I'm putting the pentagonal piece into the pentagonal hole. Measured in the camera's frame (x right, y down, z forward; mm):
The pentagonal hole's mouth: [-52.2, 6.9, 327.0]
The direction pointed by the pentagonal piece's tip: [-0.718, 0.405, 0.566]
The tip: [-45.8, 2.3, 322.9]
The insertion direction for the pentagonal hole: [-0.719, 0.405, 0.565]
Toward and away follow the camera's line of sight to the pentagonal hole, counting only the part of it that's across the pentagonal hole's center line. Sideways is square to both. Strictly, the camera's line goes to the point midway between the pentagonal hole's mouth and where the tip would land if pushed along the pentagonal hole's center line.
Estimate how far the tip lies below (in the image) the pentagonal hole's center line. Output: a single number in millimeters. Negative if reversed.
-1
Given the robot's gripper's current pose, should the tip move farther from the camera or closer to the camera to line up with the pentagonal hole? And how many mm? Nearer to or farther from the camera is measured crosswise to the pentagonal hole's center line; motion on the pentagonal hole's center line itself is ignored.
closer, 1 mm
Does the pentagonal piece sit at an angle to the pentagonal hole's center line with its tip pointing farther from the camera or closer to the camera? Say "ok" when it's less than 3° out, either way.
ok
